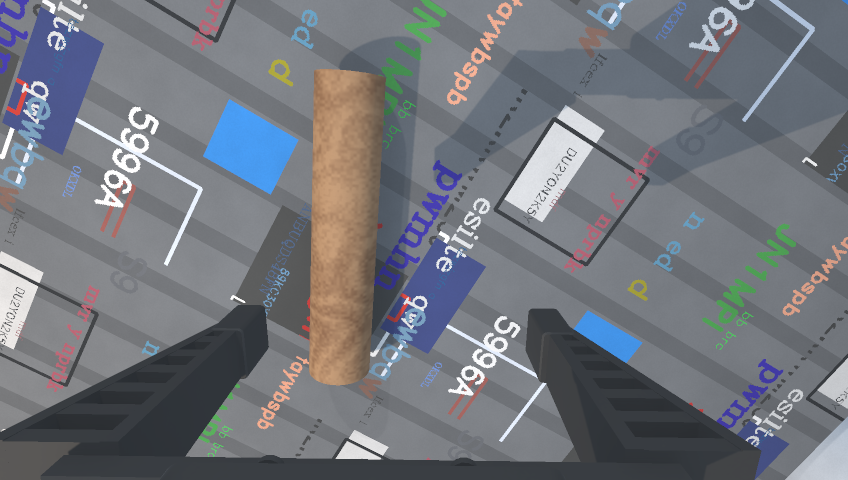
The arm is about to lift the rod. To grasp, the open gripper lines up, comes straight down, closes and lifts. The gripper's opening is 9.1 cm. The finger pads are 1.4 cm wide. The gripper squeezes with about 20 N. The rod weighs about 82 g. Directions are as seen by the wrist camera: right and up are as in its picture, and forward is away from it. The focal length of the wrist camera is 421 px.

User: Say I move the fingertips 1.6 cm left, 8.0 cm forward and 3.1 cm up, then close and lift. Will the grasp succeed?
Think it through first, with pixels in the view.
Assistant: Open fingertips: (291, 240) and (460, 242)
Their height above the table: 0.8 cm
Way in: clear.
The fingers overlap it by 2.5 cm from their tips.
Width at the pads: 3.2 cm
Once gripped, the pads press on it head-on.
Weight: about 82 g
Center of mass: (344, 234), 0.6 cm horizontally from the middle of where it's gripped
The pads can hold that.
Answer: Yes
